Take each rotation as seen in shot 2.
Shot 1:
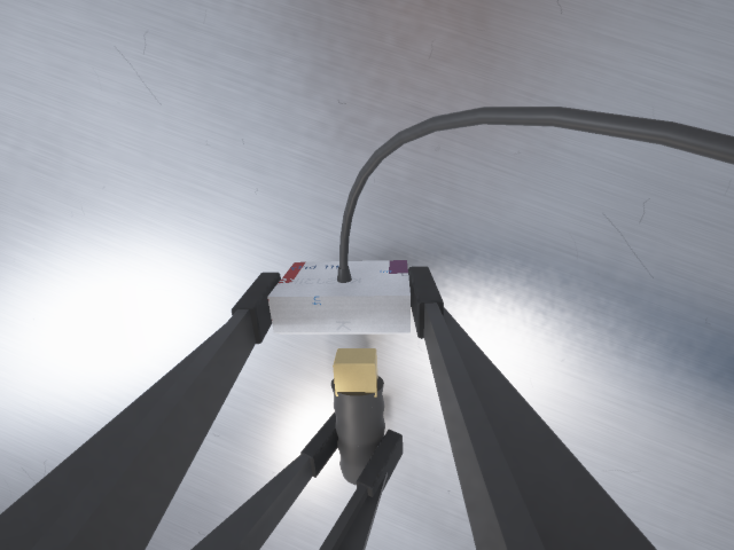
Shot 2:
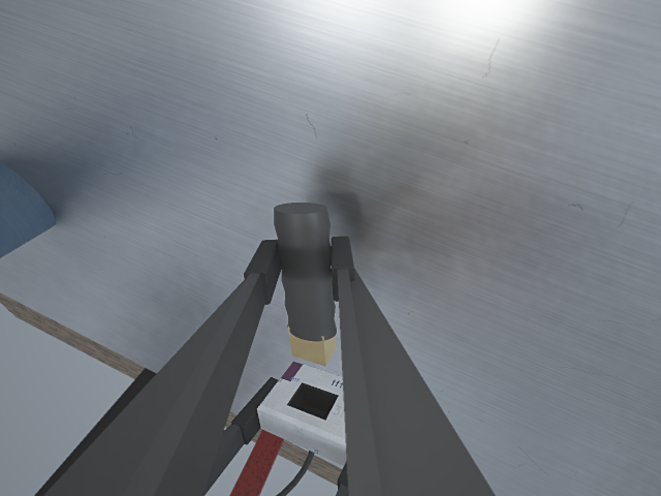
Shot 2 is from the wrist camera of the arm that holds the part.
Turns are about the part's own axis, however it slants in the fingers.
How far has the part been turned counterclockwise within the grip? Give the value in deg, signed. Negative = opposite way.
-25
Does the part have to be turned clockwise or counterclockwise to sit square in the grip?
Counterclockwise
